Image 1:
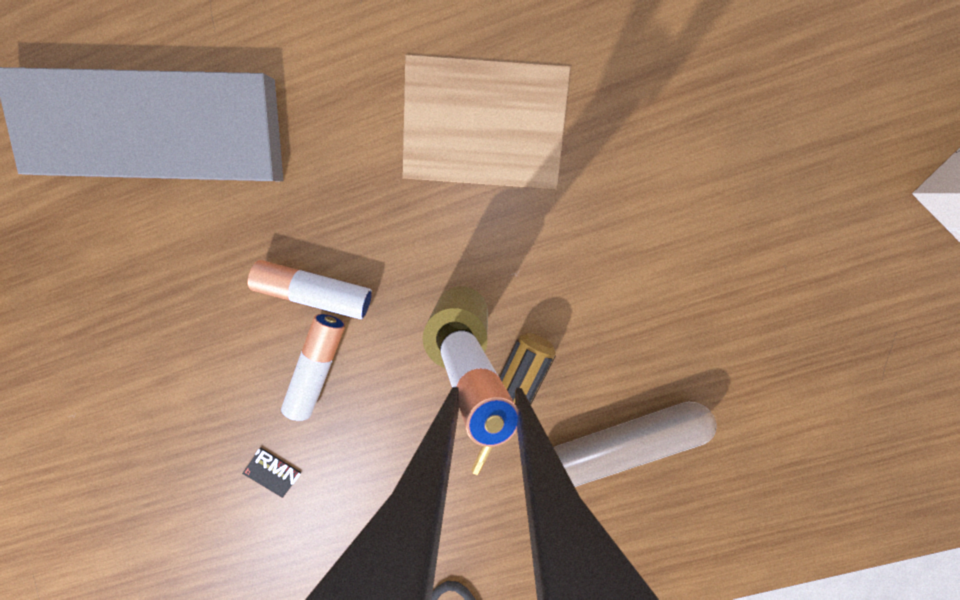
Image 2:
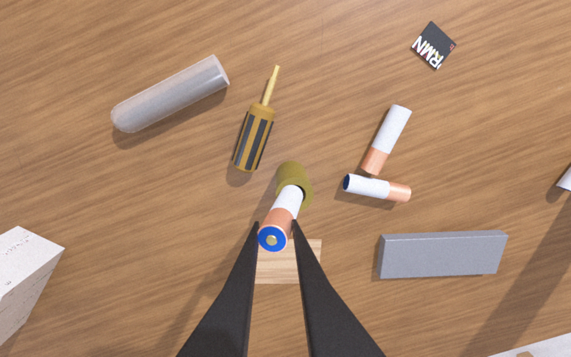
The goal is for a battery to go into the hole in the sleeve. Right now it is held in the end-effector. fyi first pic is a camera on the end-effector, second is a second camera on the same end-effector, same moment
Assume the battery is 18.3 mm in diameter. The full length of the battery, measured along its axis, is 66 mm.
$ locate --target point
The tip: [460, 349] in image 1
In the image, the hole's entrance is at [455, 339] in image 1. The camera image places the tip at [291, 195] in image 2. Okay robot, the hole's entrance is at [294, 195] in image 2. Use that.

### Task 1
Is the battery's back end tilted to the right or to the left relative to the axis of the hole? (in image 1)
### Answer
Right
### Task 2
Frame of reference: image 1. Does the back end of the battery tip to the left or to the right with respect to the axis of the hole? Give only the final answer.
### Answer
Right
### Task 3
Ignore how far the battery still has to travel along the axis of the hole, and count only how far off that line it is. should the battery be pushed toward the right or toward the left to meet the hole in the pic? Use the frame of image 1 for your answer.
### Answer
toward the left
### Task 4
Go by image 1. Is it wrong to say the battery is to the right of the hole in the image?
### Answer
No
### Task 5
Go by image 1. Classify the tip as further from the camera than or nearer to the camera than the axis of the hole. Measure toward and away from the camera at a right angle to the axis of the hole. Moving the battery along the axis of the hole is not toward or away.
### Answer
Further
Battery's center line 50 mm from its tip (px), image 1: [483, 400]
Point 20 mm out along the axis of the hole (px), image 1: [451, 355]
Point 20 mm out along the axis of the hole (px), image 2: [296, 205]
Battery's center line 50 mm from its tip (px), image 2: [277, 226]
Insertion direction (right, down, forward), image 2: [-0.04, -0.34, 0.94]
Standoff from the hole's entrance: 6.0 mm
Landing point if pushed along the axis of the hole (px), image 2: [291, 192]
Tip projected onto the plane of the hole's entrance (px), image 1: [460, 344]
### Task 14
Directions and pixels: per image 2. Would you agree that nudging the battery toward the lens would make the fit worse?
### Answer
Yes
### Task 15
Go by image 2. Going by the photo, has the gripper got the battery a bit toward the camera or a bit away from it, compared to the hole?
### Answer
A bit toward the camera, 3.0 mm.
